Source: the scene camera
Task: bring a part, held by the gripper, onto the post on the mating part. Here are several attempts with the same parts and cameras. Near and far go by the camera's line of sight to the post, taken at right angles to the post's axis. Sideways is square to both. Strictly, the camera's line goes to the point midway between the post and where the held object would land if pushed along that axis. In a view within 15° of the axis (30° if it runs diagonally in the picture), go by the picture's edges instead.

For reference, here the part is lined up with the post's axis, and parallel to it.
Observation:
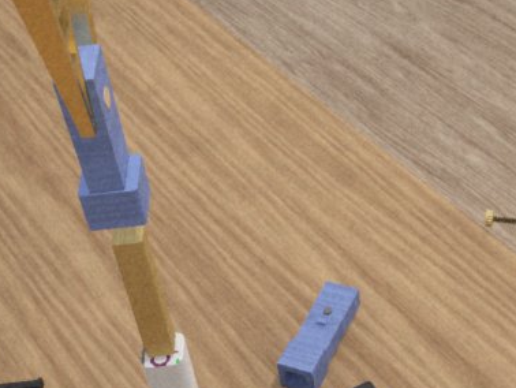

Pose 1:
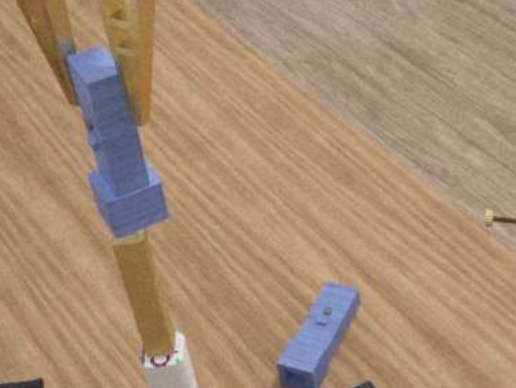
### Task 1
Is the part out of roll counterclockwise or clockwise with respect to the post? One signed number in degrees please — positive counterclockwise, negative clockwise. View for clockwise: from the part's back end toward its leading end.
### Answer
27
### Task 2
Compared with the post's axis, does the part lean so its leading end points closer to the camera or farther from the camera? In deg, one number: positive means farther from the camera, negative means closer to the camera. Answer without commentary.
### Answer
-2
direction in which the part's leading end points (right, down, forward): [0.02, 0.79, 0.61]

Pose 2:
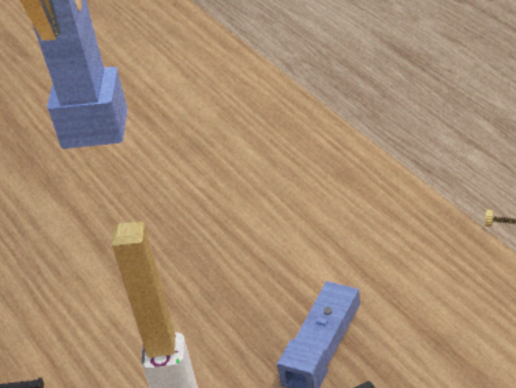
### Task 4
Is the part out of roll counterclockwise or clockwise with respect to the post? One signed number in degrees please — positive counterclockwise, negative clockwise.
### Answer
0
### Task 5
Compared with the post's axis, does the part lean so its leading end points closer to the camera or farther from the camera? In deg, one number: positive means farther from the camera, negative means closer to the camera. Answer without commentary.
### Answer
0
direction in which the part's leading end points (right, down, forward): [0.03, 0.76, 0.65]
